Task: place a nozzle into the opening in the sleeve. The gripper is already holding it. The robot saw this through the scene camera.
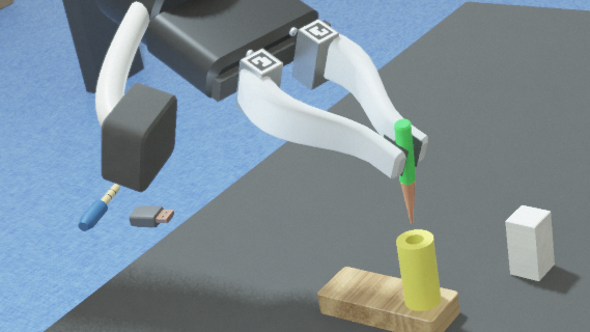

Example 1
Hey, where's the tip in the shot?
(411, 222)
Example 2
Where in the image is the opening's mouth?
(414, 239)
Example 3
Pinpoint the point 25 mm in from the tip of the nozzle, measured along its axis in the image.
(408, 191)
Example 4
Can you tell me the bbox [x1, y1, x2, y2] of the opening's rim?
[405, 234, 424, 244]
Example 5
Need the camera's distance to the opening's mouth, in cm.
69.5 cm
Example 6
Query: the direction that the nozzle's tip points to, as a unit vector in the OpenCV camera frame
[0.10, 0.72, 0.69]
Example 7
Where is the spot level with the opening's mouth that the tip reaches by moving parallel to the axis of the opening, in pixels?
(416, 257)
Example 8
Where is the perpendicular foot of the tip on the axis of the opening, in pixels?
(410, 204)
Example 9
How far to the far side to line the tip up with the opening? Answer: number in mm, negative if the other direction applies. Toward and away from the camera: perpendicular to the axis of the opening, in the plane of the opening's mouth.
20
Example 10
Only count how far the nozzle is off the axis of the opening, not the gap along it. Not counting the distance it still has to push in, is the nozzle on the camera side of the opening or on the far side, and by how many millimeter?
On the camera side, 20 mm.
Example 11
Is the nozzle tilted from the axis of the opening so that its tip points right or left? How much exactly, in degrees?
2° left
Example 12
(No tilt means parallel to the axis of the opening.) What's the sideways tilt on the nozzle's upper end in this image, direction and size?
Right, 2°
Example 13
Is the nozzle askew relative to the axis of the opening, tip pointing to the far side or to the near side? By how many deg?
16° to the far side
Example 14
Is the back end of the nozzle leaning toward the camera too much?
Yes
